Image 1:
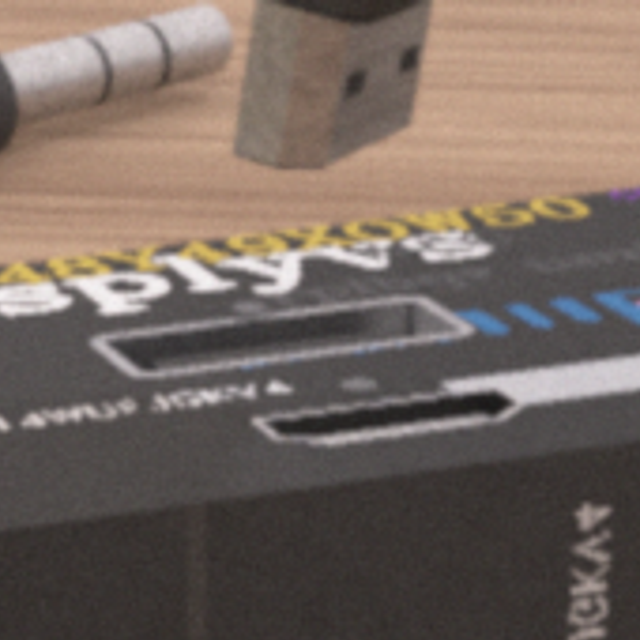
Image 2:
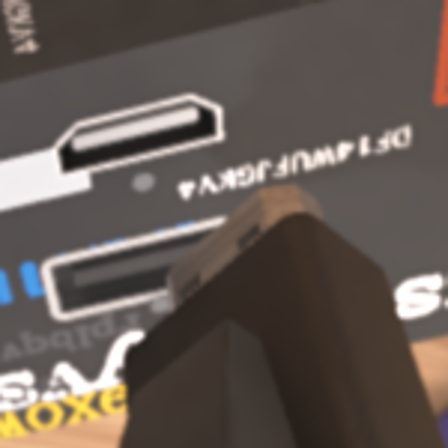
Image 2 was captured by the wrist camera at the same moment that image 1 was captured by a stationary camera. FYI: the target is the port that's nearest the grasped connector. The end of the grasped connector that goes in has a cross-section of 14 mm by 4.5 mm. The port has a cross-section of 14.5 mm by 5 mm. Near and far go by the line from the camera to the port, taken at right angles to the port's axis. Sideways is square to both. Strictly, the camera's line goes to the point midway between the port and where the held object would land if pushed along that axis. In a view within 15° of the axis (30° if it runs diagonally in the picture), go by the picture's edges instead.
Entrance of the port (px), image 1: (395, 417)
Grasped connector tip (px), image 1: (331, 138)
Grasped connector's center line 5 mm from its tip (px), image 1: (346, 47)
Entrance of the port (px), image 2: (136, 134)
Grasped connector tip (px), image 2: (231, 242)
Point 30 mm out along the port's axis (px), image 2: (218, 391)
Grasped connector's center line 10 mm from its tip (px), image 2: (249, 325)
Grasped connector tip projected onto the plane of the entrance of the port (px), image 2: (185, 114)
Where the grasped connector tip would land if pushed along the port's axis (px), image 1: (327, 432)
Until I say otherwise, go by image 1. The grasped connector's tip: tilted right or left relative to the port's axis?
Left
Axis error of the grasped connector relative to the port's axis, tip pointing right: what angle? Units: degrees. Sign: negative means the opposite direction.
-8
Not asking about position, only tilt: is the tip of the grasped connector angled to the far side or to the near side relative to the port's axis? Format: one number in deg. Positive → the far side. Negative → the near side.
4
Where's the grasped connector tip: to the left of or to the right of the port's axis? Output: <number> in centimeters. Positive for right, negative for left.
-0.37
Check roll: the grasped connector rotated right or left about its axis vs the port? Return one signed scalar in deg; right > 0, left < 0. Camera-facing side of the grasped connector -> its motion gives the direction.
40
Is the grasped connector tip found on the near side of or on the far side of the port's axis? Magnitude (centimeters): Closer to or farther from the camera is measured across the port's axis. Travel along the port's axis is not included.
Near side, 0.25 cm
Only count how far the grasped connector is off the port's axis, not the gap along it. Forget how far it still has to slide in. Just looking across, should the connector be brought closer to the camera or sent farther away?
farther away
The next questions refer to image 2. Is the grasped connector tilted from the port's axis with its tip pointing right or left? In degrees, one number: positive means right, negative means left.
5
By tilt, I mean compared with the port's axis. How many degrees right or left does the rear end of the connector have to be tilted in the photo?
5° right.
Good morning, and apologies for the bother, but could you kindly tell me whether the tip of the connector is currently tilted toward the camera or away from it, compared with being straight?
Away
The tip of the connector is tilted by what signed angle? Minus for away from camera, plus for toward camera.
-8°
